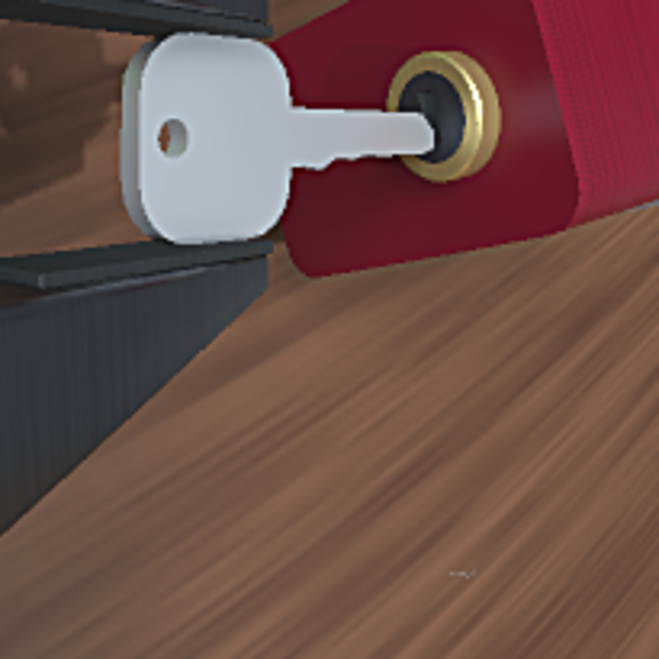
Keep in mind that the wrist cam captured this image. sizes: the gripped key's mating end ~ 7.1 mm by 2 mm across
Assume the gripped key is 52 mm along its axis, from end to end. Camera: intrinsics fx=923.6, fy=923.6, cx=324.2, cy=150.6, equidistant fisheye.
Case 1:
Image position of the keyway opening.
x=430, y=117

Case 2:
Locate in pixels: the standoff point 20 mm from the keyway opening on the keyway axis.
x=322, y=132

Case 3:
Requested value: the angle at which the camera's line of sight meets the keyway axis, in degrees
43°

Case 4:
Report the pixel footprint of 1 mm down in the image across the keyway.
7.1

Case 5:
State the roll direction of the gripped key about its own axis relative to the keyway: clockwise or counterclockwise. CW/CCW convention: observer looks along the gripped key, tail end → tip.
clockwise

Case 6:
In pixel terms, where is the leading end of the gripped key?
x=428, y=139

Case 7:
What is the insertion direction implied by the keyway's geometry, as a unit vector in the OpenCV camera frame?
[0.76, -0.12, 0.64]

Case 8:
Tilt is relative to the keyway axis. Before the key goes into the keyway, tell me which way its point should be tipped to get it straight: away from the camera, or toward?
Toward

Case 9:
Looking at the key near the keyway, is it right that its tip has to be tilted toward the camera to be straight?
Yes

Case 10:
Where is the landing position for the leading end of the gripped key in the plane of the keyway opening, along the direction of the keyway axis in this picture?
x=435, y=138

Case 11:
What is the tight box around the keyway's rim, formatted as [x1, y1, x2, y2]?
[418, 89, 442, 145]

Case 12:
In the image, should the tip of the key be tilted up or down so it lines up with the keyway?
up

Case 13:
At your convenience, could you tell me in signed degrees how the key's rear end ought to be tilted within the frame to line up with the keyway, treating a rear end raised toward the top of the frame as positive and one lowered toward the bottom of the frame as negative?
-6°

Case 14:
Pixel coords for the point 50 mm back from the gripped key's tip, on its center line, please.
x=142, y=138
